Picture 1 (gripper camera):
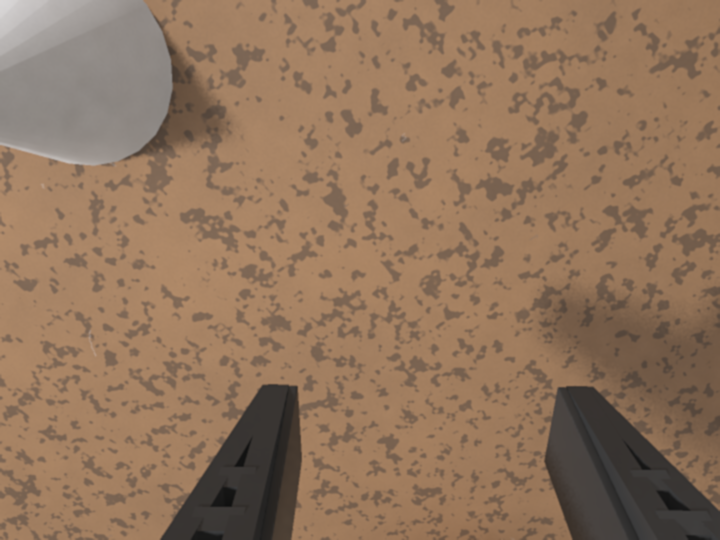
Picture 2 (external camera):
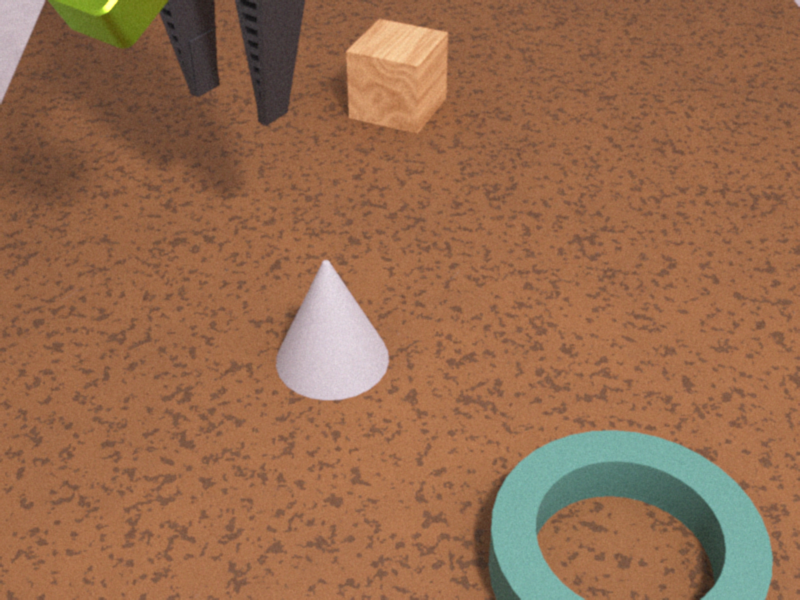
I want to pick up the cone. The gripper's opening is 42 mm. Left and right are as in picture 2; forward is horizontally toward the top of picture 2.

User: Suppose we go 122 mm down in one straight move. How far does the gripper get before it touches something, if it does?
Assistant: About 97 mm
